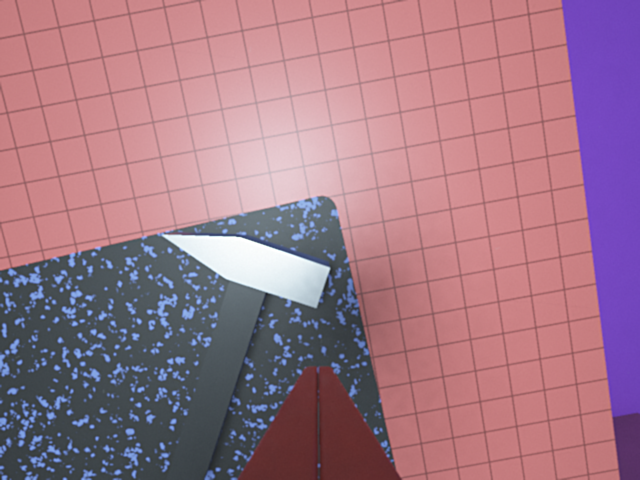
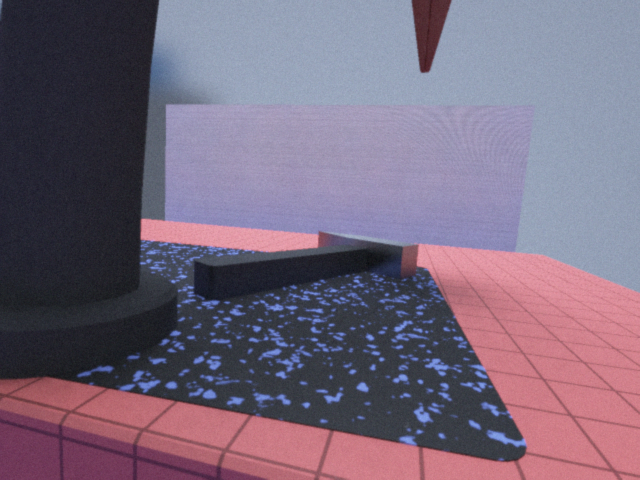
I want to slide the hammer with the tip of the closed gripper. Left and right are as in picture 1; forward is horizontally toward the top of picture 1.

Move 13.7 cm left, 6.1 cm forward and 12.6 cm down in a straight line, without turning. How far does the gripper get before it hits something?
All the way
